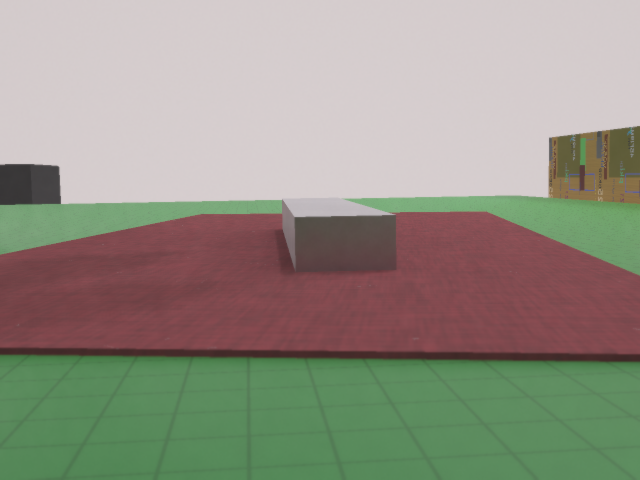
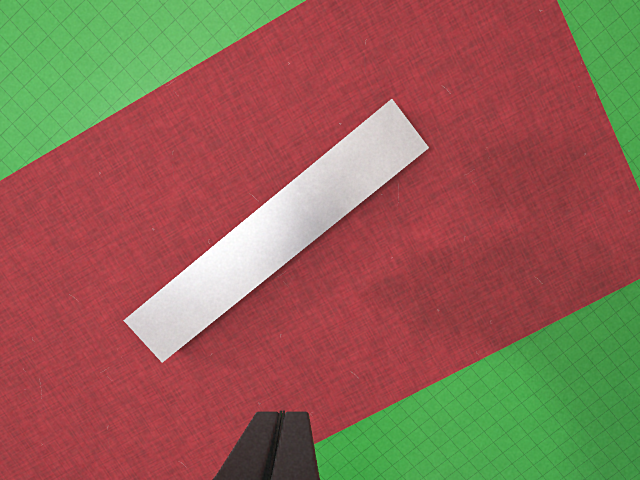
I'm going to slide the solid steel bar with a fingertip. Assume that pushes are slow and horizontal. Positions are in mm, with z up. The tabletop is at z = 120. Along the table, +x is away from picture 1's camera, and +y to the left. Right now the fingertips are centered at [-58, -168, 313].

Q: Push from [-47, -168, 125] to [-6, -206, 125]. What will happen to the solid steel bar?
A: It slides, and turns clockwise by about 15° (seen from above).
